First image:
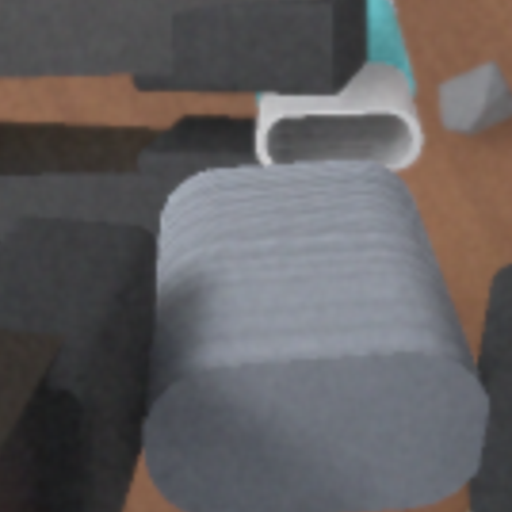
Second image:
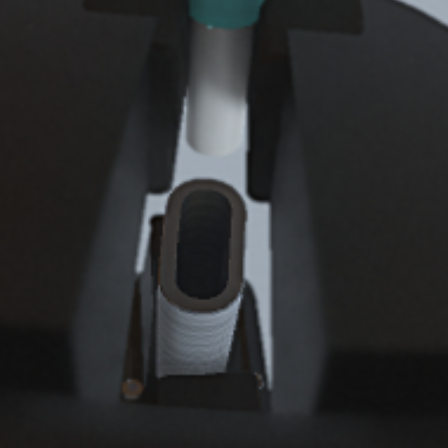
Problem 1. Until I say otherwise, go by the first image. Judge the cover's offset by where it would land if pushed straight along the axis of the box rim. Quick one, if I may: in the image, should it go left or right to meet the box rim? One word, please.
right
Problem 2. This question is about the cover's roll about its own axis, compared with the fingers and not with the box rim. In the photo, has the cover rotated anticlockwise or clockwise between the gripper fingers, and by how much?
It has rotated 8° anticlockwise between the fingers.
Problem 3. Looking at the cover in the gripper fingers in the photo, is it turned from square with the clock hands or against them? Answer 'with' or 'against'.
against
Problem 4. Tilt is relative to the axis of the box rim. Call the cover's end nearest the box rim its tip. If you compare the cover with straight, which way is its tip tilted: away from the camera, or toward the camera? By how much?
Toward the camera, 2 degrees
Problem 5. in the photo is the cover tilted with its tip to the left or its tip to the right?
left
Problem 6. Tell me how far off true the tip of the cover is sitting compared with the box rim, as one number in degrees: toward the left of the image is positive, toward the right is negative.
4°
